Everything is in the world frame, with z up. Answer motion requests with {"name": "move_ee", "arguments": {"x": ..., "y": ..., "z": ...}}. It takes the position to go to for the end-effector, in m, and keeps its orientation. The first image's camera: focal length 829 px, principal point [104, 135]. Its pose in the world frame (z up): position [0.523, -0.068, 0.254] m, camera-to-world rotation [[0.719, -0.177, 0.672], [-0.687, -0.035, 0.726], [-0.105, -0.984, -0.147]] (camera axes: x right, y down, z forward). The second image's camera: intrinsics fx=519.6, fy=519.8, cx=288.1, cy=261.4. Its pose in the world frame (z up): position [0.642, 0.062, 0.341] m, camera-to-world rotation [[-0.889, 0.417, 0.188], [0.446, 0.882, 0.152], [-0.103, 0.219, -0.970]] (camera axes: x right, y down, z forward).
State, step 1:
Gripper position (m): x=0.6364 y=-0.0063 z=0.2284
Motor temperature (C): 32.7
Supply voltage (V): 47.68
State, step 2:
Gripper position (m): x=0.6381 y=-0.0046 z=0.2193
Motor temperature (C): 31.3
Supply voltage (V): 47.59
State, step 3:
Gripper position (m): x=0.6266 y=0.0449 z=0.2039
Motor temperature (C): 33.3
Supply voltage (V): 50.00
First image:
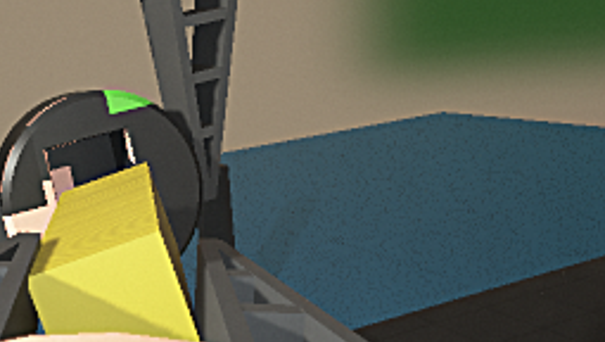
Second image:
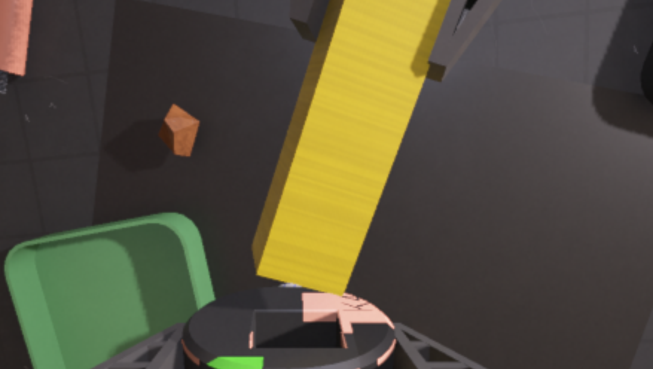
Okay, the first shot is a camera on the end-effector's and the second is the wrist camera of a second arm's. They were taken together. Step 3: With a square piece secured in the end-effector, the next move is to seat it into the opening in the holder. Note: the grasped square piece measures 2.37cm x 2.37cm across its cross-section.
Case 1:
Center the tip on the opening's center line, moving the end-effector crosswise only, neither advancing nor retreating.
{"name": "move_ee", "arguments": {"x": 0.6256, "y": 0.0463, "z": 0.2131}}

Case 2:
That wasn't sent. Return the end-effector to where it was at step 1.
{"name": "move_ee", "arguments": {"x": 0.6364, "y": -0.0063, "z": 0.2284}}
